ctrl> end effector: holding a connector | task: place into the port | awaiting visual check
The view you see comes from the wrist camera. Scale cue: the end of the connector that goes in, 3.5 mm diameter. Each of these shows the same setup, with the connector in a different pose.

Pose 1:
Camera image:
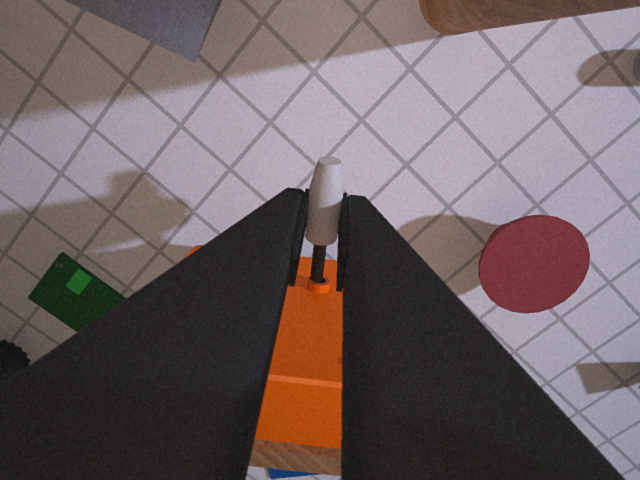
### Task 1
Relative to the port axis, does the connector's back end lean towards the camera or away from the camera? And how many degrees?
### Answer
11 degrees towards

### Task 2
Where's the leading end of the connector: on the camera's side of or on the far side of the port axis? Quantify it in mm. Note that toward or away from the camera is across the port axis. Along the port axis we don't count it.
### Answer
1 mm to the camera's side

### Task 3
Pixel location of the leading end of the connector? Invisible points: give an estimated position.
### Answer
(316, 279)

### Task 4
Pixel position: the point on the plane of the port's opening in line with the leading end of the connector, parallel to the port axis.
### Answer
(316, 280)

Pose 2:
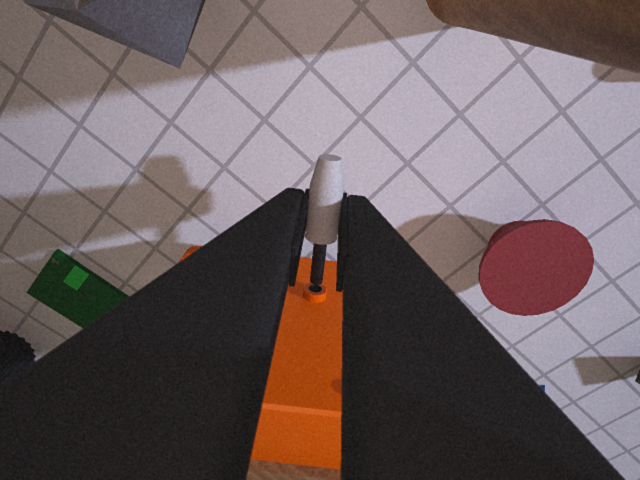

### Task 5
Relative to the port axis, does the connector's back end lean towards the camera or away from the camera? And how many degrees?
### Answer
0 degrees

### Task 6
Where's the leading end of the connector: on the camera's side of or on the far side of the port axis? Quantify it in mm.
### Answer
0 mm

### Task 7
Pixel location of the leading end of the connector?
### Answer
(315, 282)

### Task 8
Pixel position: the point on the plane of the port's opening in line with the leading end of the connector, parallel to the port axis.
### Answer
(315, 288)

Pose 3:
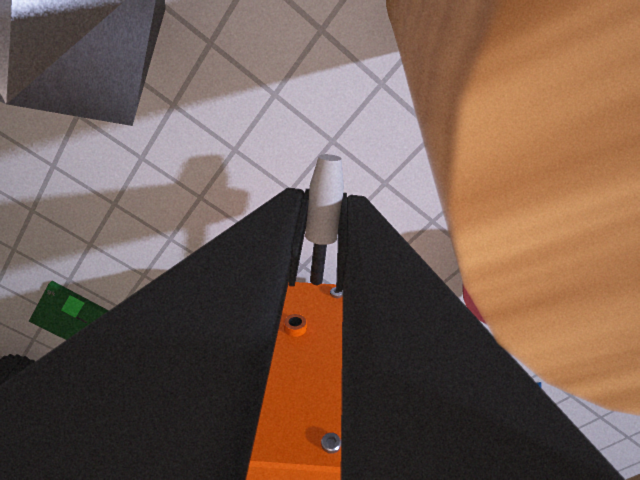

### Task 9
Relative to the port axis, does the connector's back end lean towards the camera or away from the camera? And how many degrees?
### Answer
5 degrees away

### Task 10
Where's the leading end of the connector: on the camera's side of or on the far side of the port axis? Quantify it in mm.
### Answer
4 mm to the far side

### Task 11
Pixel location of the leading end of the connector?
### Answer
(315, 282)

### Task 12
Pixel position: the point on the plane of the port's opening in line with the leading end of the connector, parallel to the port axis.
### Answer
(315, 311)

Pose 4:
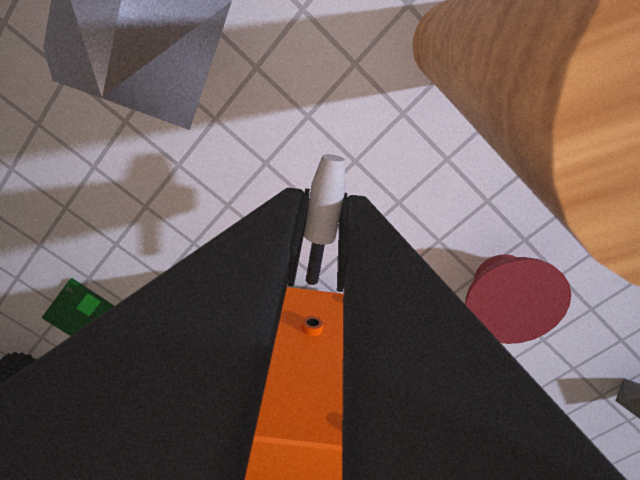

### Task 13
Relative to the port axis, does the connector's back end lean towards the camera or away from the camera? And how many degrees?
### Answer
1 degree away

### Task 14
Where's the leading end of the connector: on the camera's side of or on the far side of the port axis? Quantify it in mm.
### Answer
4 mm to the camera's side

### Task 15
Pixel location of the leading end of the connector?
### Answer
(311, 282)

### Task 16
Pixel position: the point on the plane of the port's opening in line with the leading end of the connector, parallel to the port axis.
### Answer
(306, 329)

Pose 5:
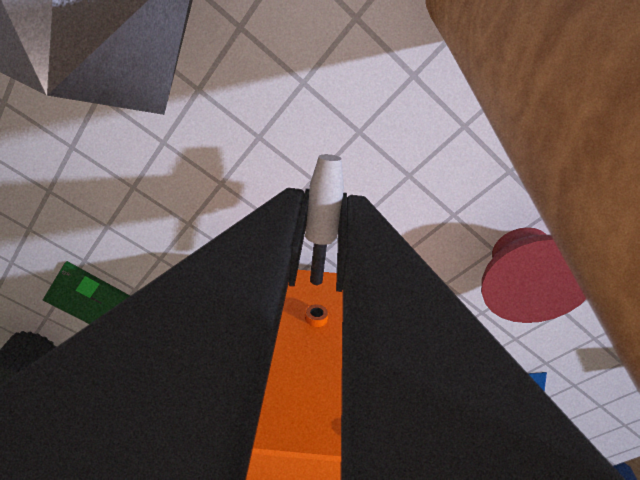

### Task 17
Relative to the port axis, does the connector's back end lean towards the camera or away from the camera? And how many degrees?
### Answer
9 degrees away

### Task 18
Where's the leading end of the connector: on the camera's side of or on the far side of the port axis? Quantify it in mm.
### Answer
3 mm to the far side

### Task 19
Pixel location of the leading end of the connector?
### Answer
(315, 282)

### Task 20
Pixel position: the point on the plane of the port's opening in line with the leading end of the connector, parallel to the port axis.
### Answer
(314, 305)

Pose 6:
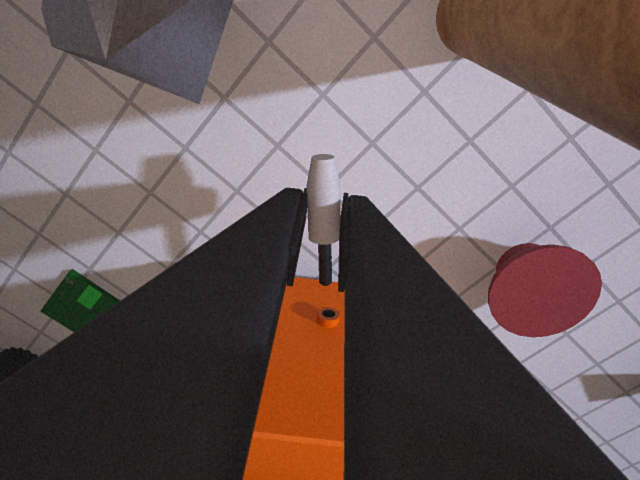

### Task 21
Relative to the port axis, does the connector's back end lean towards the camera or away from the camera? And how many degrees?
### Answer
0 degrees

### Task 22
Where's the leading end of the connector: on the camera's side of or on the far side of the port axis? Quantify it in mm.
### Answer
1 mm to the far side

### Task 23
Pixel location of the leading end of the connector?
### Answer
(325, 283)

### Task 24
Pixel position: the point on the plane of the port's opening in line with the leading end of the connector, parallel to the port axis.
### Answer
(322, 310)

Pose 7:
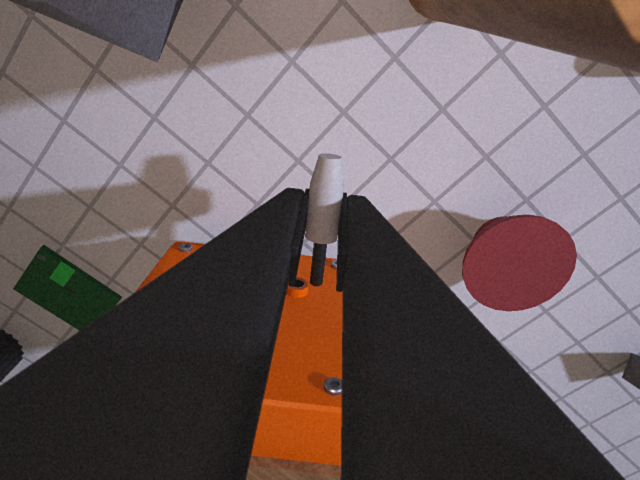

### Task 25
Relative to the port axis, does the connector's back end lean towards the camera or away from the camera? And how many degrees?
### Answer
3 degrees away

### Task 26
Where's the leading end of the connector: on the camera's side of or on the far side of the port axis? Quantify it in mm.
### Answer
2 mm to the camera's side

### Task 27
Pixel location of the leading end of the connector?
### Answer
(315, 284)

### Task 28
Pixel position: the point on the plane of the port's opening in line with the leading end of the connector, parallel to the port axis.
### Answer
(315, 288)
